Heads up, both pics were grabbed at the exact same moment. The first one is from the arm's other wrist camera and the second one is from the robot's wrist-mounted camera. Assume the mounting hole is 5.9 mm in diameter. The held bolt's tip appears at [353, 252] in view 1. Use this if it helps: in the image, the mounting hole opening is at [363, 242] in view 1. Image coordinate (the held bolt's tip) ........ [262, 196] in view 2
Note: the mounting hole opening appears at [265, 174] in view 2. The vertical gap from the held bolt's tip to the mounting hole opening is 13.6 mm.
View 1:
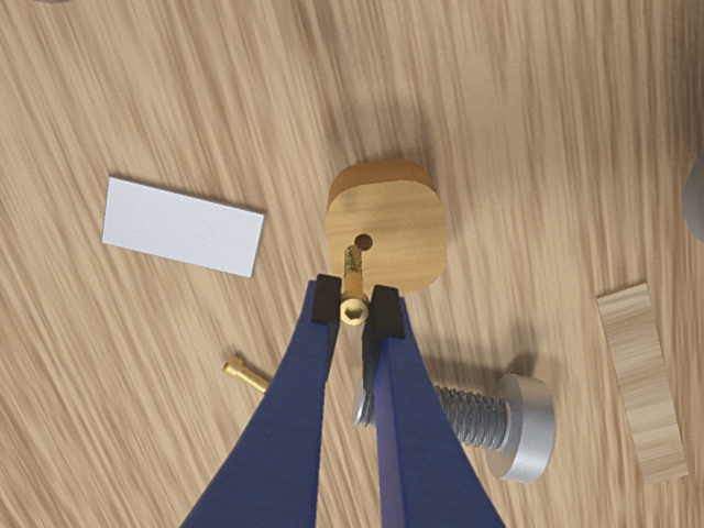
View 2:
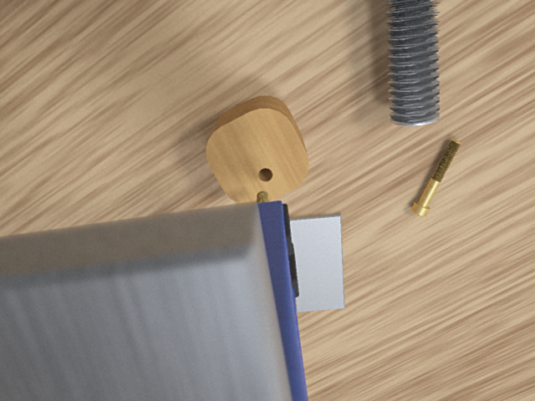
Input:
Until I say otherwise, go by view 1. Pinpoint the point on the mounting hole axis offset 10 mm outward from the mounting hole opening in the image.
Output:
[364, 254]

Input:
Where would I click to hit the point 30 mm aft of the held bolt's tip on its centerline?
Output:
[353, 298]

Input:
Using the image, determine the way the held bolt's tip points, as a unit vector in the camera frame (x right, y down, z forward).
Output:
[0.00, -0.39, 0.92]

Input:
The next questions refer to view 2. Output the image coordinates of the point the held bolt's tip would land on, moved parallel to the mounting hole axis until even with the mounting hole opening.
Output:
[263, 183]

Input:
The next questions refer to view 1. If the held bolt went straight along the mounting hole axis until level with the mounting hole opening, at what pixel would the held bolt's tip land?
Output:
[353, 235]

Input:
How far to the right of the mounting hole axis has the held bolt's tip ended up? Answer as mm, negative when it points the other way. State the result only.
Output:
-3.2

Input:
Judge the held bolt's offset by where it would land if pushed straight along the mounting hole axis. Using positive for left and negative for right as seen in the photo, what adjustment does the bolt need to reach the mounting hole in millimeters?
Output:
-3.2 mm

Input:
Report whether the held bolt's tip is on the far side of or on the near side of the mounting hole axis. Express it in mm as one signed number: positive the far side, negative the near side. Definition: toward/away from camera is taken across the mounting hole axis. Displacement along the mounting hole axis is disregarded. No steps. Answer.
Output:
-2.3

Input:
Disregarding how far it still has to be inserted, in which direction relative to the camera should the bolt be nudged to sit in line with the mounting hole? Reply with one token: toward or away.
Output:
away

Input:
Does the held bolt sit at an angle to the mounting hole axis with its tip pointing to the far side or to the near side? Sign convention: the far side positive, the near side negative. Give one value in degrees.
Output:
0

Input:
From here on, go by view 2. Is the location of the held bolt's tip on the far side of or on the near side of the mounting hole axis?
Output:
Far side
